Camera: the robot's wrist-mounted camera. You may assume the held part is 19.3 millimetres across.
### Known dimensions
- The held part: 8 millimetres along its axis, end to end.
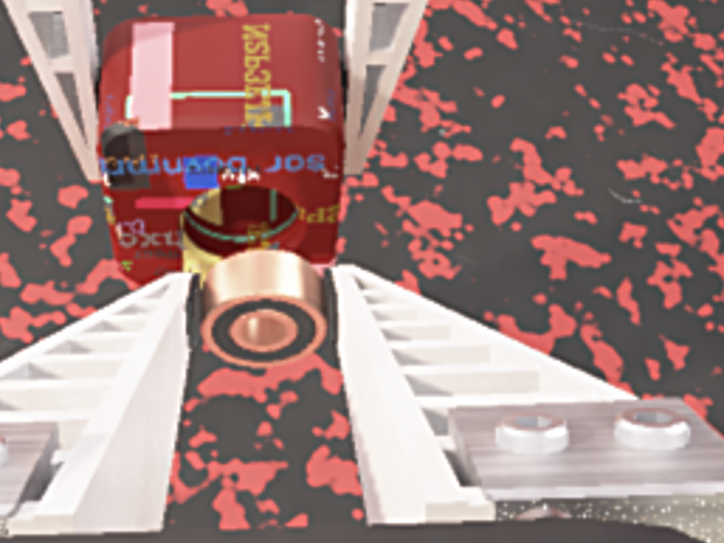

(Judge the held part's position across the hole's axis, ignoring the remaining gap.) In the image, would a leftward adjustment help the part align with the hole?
Yes
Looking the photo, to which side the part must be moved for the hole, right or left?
Left
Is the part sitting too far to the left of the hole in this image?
No
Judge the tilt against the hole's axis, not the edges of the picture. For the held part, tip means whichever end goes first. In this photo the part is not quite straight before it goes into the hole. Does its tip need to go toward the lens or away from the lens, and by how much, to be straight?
Toward the lens, 3°
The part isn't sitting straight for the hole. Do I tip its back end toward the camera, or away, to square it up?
Away
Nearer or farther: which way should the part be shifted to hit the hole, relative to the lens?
Farther
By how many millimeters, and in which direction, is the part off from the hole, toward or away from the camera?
3.3 mm toward the camera
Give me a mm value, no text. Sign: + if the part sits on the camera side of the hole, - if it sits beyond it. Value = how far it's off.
3.3
